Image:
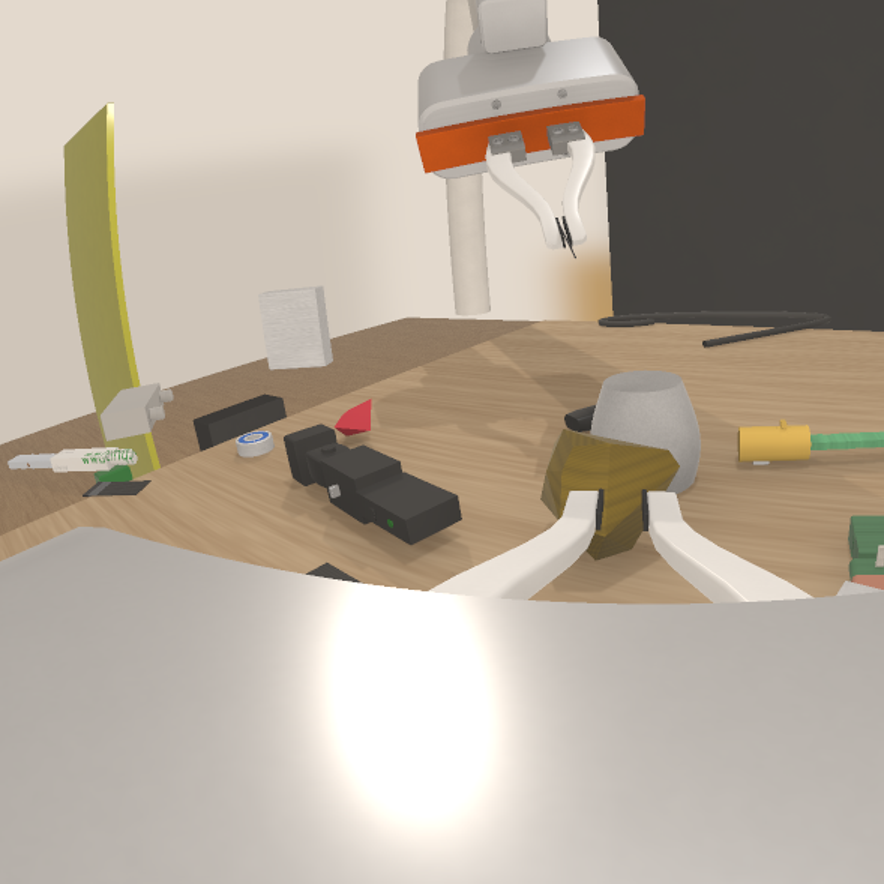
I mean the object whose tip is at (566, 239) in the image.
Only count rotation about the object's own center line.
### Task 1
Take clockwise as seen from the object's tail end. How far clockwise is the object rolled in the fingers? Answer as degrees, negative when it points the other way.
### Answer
15

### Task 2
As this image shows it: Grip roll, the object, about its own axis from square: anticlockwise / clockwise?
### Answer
anticlockwise
